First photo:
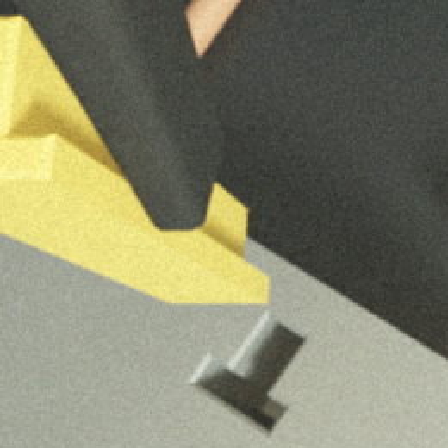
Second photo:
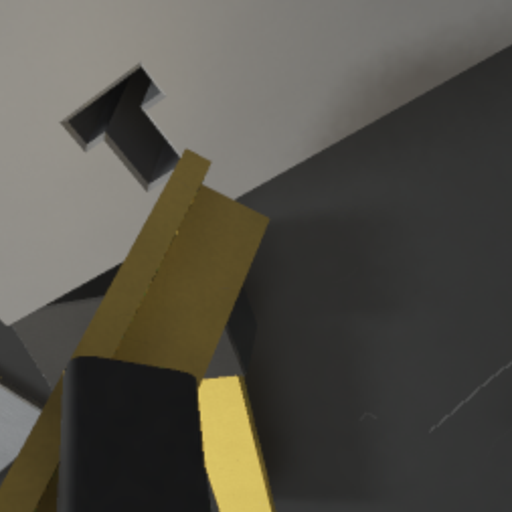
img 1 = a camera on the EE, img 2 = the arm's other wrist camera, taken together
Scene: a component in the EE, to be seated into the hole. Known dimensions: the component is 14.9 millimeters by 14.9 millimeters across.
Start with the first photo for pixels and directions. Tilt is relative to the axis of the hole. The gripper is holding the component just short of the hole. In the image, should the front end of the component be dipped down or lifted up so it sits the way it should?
down

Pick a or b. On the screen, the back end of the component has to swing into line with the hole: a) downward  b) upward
b

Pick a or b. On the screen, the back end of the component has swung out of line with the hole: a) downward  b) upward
a

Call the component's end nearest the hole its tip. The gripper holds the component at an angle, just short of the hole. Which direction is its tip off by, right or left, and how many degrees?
Left, 4 degrees

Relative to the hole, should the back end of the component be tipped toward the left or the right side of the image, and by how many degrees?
Toward the left side, 4 degrees

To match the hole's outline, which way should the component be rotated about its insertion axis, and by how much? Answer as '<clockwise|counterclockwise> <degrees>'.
clockwise 32

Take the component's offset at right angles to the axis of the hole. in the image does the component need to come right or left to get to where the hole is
right

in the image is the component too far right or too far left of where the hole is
too far left

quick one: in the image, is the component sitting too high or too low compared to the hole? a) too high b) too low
a

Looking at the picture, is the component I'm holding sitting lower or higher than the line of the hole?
higher

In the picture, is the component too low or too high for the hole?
It's too high in the picture.
